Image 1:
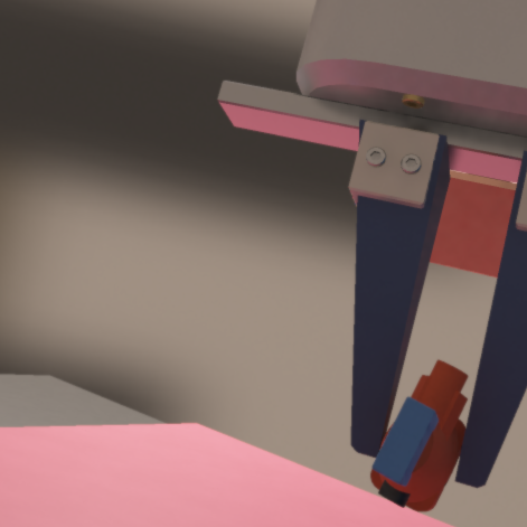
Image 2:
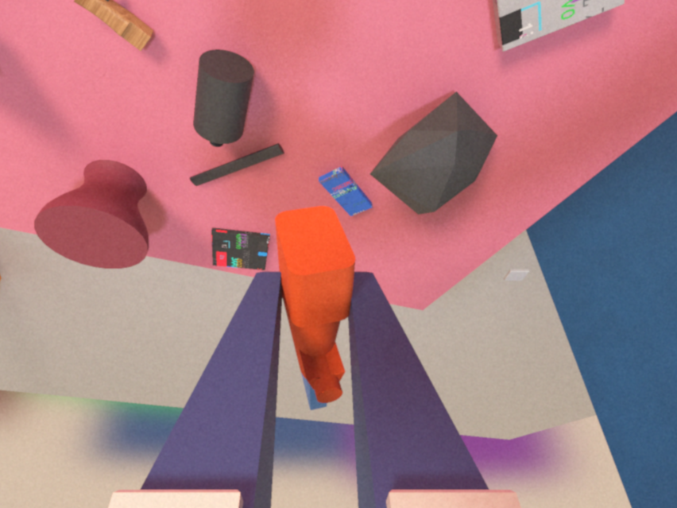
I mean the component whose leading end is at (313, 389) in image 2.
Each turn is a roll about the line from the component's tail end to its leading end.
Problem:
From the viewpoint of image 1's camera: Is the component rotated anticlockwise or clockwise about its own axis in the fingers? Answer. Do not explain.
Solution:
clockwise

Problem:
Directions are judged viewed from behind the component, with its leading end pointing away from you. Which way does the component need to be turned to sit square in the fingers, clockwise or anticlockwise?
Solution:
clockwise

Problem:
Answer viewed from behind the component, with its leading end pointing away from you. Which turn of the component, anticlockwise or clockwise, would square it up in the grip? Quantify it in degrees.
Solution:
clockwise, 13.4 deg

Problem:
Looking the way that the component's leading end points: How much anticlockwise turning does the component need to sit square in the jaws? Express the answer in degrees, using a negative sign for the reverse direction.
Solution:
-13.4
